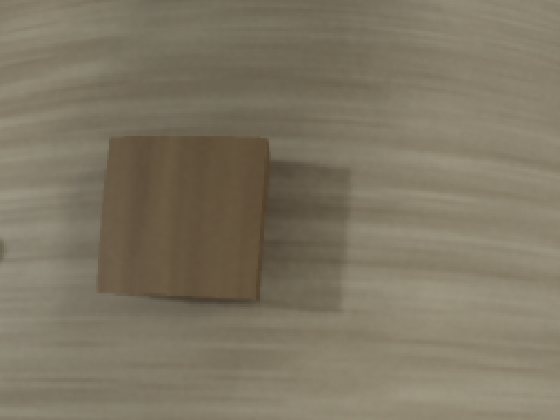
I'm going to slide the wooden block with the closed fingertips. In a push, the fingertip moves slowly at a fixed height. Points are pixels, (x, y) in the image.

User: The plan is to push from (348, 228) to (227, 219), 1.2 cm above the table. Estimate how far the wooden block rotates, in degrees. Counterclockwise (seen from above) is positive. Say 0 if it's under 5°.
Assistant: 0

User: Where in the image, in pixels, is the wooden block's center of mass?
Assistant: (187, 220)
